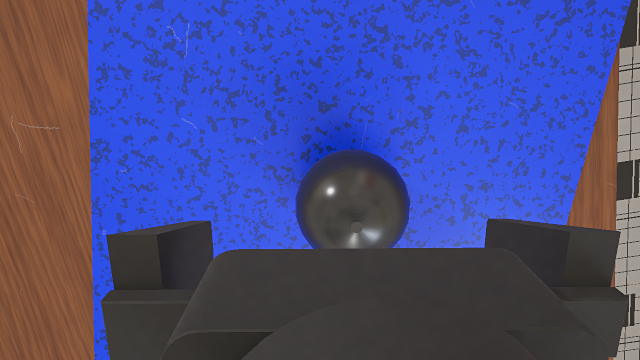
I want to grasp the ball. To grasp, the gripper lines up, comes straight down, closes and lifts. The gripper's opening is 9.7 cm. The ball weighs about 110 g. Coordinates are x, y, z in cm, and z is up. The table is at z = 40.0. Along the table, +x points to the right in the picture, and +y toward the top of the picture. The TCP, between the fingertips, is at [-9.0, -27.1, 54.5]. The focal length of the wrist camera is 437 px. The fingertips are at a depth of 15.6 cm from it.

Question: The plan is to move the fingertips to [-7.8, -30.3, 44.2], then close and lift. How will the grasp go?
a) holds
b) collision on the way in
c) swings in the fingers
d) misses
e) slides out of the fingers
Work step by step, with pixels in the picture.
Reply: Open fingertips: [275, 221] and [436, 220]
Their height above the table: 4.2 cm
Way in: clear.
The fingers overlap it by 2.8 cm from their tips.
Width at the pads: 6.7 cm
Once gripped, the pads press on it about 10° from head-on.
Weight: about 110 g
Center of mass: [352, 206], 0.7 cm horizontally from the middle of where it's gripped
The pads can hold that.
Answer: a
